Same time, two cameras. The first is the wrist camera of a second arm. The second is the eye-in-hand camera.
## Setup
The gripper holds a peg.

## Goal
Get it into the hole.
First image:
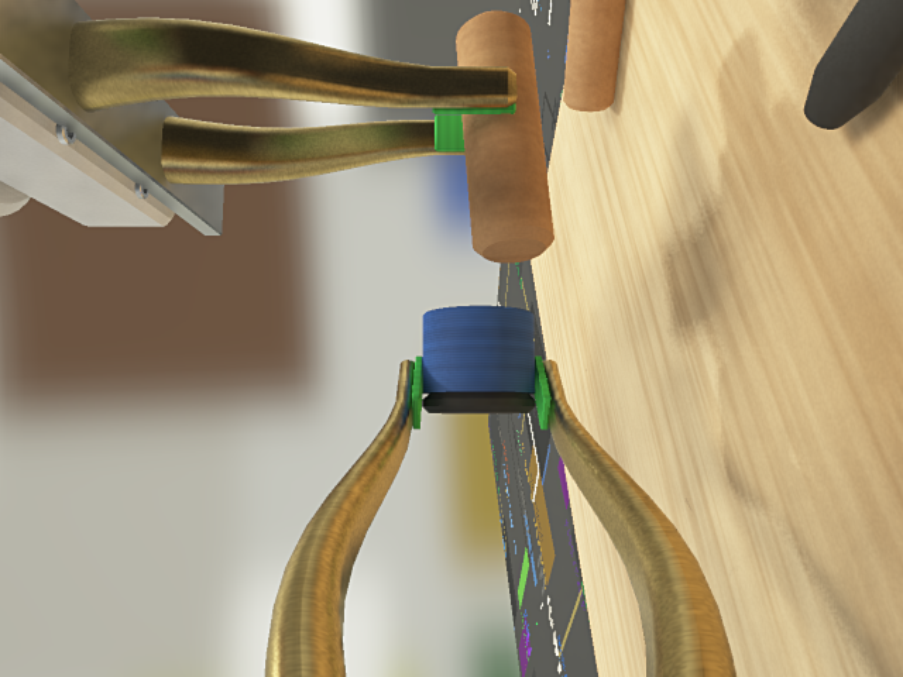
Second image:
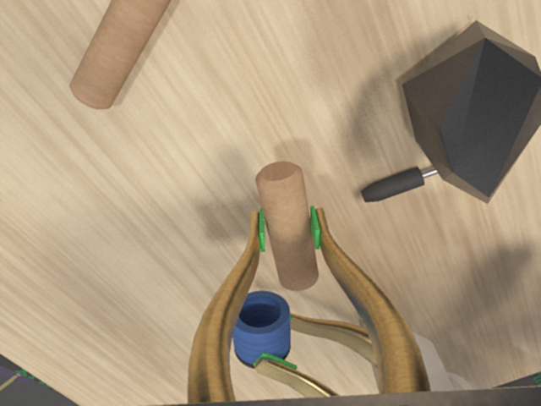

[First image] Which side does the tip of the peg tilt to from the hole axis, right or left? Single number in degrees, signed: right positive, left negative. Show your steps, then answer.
Tip at (514,251)
50 mm back along its center line: (495,56)
If it were straight, that would be at (511,37)
The difference has a component of 16.2 px left
At about 4.29 px/mm, that's 16.2 / 4.29 = 3.8 mm
Its tail end leans asin(3.8 / 50) = 4° that way, so its tip points right
=> +4

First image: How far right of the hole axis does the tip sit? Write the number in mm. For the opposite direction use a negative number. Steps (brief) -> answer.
Tip at (514,251), hole at (478,314)
Gap along the axis ≈ 11.1 mm
Pushed straight in, it lands at (514,301)
Its miss has a component of 36.5 px right
Scale that way ≈ 4.34 px/mm
Offset = 36.5 / 4.34 = 8.4 mm
=> +8.4

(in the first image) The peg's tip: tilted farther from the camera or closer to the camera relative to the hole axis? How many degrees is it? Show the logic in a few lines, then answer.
Tip at (514,251)
50 mm back along its center line: (495,56)
If it were straight, that would be at (511,37)
The difference has a component of 15.8 px farther from the camera
At about 2.36 px/mm, that's 15.8 / 2.36 = 6.7 mm
Its tail end leans asin(6.7 / 50) = 8° that way, so its tip points closer to the camera
=> 8° closer

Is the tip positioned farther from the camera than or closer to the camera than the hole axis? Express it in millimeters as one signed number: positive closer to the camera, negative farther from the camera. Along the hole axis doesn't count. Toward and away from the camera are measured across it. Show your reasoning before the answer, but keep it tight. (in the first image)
The first image: tip at (514,251), hole at (478,314)
The second image: tip at (299,279), hole at (259,310)
Let g be the gap along the axis, d the offset away from the first image's camera, and s the offset to the right in the first image
s ≈ 8.4 mm
In the first image it looks 13.8 mm out along the axis: 0.99 g - 0.16 d = 13.8
In the second image it looks 18.8 mm across the axis (right is positive): -0.99 d + 0.12 s = 18.8
Solving: g = 11.0 mm, d = -18.0 mm
=> +18.0

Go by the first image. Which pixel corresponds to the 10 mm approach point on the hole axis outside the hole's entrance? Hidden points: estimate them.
(477,274)

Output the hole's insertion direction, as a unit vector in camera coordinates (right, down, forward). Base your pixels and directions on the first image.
[0.00, 0.99, -0.12]

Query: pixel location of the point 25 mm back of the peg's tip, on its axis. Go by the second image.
(290,236)

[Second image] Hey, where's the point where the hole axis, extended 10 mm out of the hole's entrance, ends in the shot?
(258,294)

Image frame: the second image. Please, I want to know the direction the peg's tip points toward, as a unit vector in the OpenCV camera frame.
[0.18, 0.81, 0.56]

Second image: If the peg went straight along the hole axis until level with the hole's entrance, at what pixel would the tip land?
(299,297)

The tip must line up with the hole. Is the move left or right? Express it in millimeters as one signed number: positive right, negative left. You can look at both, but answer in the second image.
-18.3

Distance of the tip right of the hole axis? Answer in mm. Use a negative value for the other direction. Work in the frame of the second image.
+18.3
